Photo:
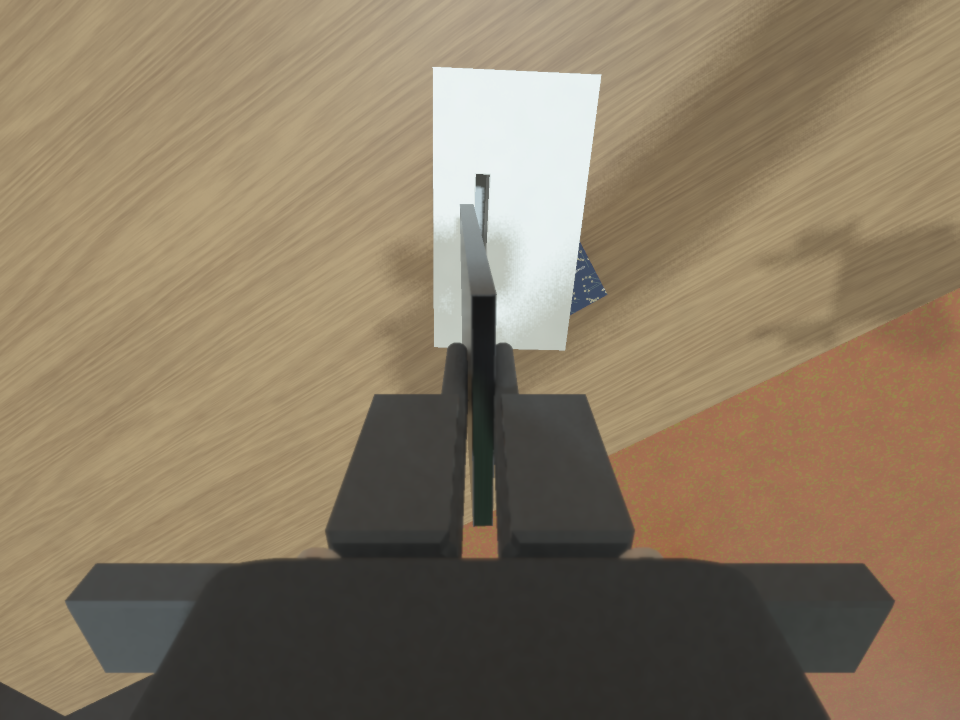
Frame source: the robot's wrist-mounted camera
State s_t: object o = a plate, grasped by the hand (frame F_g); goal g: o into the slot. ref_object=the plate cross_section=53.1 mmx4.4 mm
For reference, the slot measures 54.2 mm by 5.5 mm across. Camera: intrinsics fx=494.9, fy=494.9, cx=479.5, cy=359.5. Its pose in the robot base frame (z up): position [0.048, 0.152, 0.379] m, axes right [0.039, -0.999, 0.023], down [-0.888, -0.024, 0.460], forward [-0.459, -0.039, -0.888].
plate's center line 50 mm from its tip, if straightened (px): (467, 346)

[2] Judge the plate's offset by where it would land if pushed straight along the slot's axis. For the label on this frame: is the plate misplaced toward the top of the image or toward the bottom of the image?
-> Bottom

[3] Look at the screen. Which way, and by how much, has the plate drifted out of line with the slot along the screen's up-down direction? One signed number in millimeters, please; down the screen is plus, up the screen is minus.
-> +4 mm

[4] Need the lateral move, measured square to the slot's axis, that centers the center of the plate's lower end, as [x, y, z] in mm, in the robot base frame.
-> [3.7, -5.2, 0.0]
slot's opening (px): (480, 243)

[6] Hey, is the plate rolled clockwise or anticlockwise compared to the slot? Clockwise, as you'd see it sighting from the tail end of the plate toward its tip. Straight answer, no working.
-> anticlockwise
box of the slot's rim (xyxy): [471, 174, 489, 305]

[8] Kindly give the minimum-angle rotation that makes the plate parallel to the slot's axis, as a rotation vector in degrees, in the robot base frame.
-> [-2, 0, 0]
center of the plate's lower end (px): (467, 283)

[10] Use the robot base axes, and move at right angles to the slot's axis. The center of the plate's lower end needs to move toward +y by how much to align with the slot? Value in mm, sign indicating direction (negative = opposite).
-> -5

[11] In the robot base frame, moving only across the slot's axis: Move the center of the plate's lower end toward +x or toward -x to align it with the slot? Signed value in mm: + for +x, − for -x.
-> 4

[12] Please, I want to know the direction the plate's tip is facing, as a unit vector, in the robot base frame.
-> [0.00, 0.03, -1.00]
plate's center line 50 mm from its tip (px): (474, 345)
